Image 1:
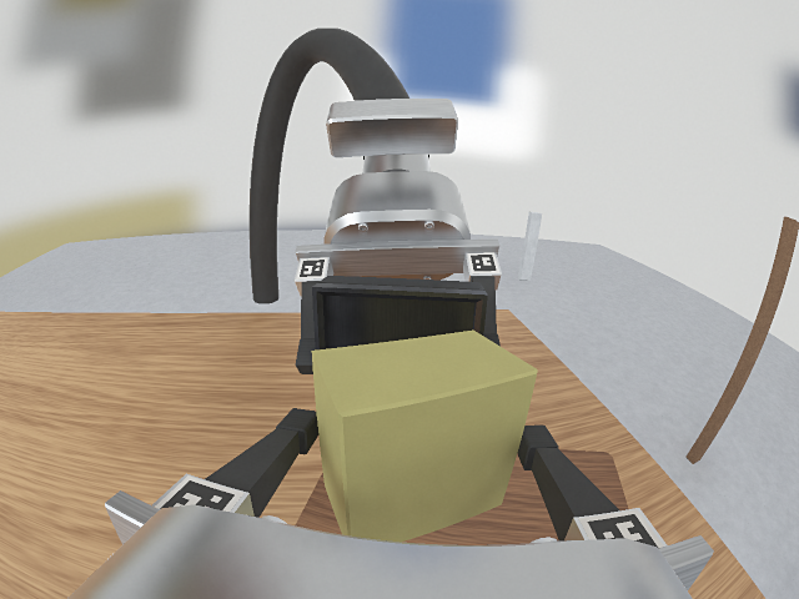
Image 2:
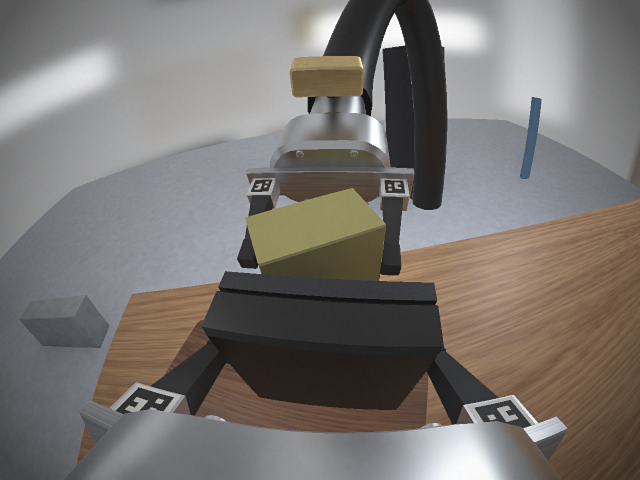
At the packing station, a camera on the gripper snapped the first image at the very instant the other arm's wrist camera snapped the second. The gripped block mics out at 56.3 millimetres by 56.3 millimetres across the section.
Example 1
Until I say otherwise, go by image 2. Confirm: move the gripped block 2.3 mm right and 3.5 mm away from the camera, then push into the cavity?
No. That move goes the wrong way. Swing the gripped block's rear end 28 degrees right and 4 degrees towards the camera, pivoting on its leading end. Shift the gripped block 2.3 mm right and 3.5 mm towards the camera. Then guide it straight in.

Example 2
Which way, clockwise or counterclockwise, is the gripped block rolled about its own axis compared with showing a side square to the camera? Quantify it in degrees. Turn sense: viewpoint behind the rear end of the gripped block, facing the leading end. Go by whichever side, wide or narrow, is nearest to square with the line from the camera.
Counterclockwise, 14 degrees
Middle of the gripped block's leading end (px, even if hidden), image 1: [396, 412]
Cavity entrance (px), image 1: [396, 371]
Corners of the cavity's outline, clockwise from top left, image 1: [321, 296], [477, 304], [462, 433], [329, 423]
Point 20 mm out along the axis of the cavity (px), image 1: [390, 396]
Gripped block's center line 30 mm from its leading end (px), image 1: [435, 465]
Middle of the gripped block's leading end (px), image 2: [329, 287]
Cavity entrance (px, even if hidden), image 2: [329, 331]
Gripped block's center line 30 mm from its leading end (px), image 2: [308, 248]
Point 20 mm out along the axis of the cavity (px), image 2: [334, 292]
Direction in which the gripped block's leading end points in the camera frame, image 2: [0.35, 0.61, -0.71]
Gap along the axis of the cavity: 25.2 mm
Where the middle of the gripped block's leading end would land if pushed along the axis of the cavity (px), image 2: [323, 334]
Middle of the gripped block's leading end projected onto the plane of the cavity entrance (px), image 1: [402, 378]
